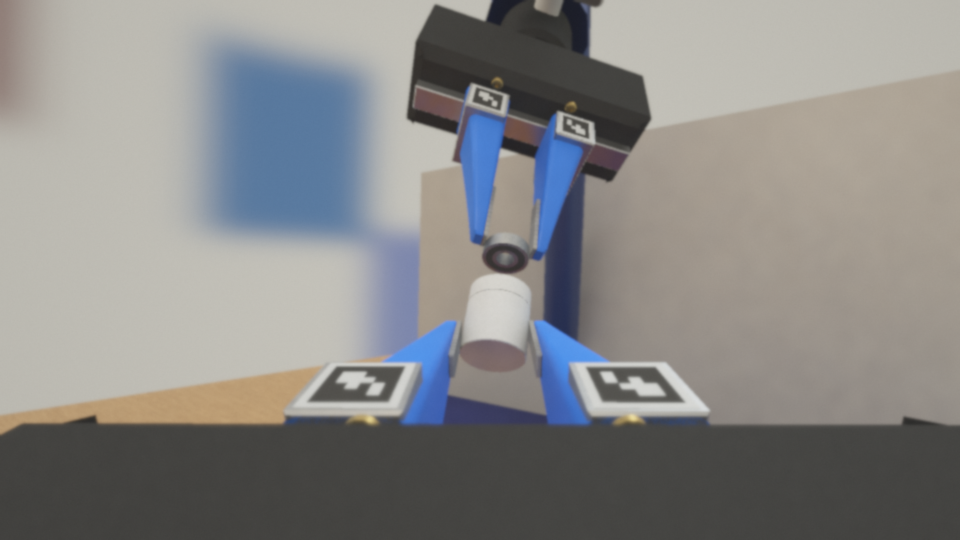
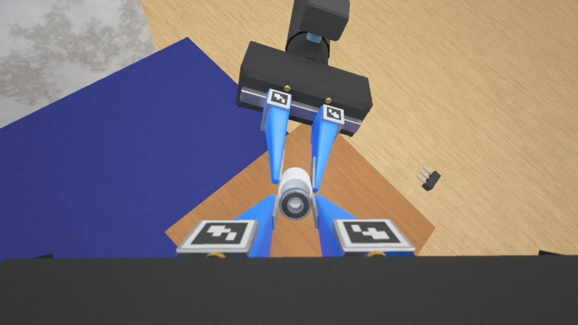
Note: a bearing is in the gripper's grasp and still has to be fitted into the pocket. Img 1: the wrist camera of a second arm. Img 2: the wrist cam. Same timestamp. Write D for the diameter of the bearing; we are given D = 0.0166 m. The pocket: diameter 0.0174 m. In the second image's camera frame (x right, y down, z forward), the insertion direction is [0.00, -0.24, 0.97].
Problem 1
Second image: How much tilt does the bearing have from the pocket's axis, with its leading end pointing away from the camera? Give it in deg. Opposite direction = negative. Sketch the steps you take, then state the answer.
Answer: If it were straight, the bearing would be seen about 21° from end-on
It's seen about 21° from end-on
Its tail end leans 21 - 21 = 0°
Answer: 0

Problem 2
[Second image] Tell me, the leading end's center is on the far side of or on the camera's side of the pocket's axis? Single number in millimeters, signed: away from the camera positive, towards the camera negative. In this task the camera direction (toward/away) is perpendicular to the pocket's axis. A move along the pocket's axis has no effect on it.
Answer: 0.0
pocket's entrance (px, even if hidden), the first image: [500, 292]
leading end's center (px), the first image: [505, 259]
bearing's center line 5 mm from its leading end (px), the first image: [506, 248]
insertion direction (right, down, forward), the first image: [-0.12, 0.78, -0.61]
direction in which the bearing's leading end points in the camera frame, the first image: [-0.12, 0.78, -0.61]
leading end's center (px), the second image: [295, 202]
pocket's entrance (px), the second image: [295, 193]
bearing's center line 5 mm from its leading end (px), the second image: [295, 205]
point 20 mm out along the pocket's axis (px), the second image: [295, 205]
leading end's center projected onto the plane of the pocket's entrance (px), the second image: [295, 193]
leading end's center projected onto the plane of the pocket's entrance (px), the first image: [500, 292]
